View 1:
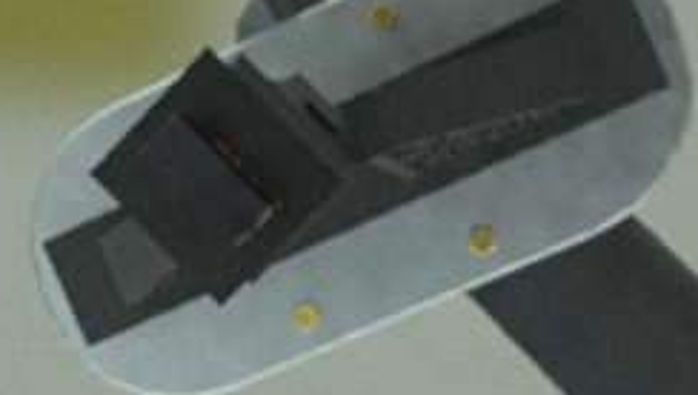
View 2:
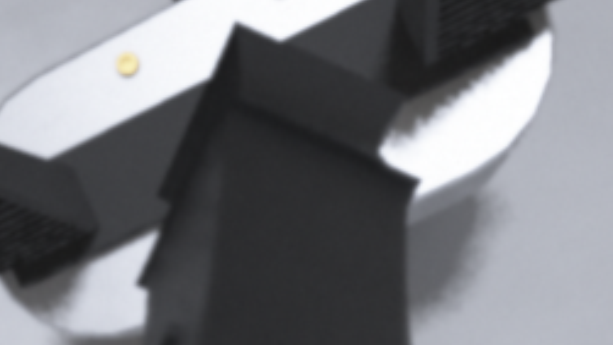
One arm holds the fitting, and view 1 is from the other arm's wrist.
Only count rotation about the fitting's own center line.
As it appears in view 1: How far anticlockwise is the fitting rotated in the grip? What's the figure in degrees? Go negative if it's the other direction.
21
